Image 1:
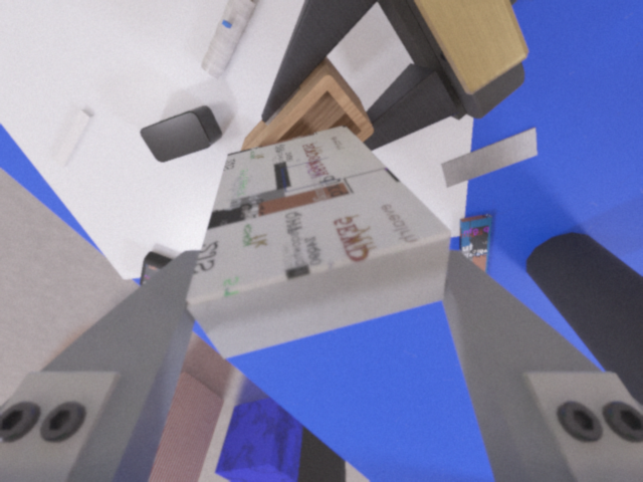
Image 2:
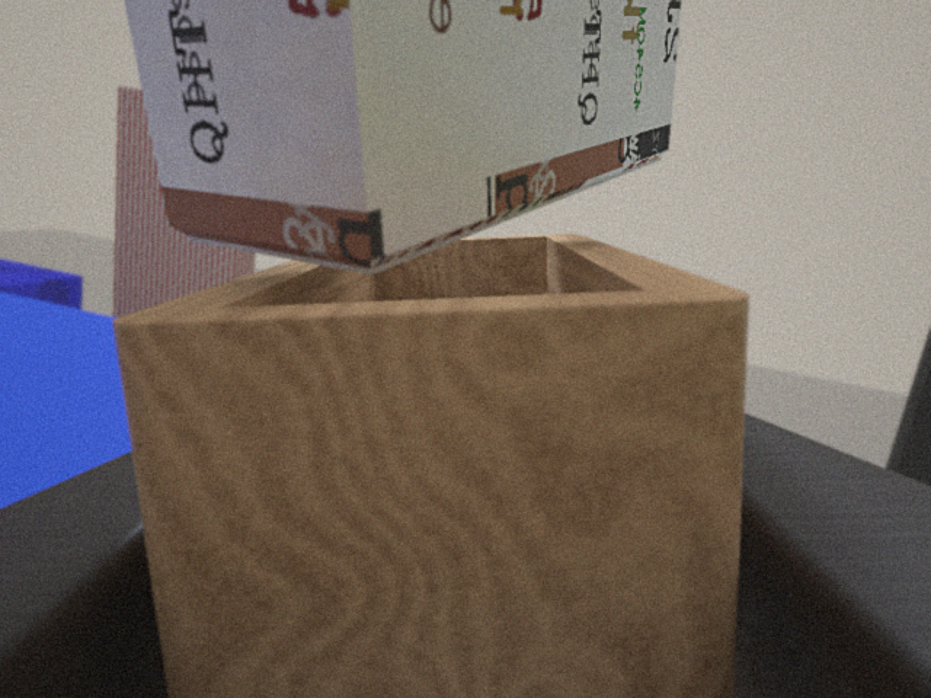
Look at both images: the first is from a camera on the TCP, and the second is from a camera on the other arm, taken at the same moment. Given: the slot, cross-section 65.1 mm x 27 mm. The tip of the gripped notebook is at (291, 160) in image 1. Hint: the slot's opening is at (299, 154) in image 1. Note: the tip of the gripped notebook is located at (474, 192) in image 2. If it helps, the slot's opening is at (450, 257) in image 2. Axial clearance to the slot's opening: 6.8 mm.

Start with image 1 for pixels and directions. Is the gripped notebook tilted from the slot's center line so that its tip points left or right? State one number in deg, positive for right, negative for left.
-7
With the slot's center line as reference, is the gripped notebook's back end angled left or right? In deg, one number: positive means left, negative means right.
-7
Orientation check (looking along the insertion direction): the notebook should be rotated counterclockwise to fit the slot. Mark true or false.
True
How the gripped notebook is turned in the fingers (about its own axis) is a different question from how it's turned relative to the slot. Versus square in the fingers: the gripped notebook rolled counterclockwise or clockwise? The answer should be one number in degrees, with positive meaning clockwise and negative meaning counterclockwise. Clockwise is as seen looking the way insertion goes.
-11
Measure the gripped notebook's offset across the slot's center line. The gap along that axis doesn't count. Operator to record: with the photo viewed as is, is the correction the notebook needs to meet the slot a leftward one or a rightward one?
Rightward
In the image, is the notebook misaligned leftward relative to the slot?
Yes
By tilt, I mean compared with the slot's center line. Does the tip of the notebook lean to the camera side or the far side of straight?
It leans to the far side, by 9°.
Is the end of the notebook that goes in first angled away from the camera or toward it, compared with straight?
away
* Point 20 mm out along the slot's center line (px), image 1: (299, 172)
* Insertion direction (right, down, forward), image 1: [-0.05, -0.69, 0.72]
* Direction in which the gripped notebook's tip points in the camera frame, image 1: [-0.18, -0.57, 0.80]
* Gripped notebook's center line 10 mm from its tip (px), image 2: (472, 96)
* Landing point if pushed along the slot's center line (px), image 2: (477, 254)
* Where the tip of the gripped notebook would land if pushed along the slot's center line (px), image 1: (292, 154)
